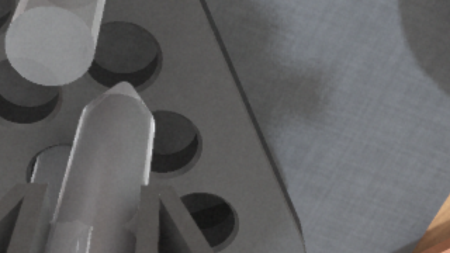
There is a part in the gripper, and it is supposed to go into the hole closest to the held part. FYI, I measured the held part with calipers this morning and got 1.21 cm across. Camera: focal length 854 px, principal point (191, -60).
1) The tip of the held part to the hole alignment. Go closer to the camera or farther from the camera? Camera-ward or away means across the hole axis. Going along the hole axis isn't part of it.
closer

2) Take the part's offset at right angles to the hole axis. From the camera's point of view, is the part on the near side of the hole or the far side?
The far side.

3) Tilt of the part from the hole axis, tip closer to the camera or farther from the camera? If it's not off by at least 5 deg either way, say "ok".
ok

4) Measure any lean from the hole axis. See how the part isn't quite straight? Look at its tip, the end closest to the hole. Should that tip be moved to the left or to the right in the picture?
Left

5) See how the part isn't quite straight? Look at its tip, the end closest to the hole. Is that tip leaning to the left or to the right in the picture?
Right
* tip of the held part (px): (124, 89)
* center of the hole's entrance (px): (120, 59)
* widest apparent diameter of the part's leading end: 17 px
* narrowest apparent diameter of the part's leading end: 15 px
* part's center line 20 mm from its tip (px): (110, 160)
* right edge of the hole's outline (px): (157, 63)
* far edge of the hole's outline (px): (116, 91)
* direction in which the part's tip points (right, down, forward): [0.03, -0.38, 0.93]
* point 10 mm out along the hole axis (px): (115, 89)
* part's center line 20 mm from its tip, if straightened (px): (115, 159)
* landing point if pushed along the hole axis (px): (125, 82)
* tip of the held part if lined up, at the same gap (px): (119, 65)
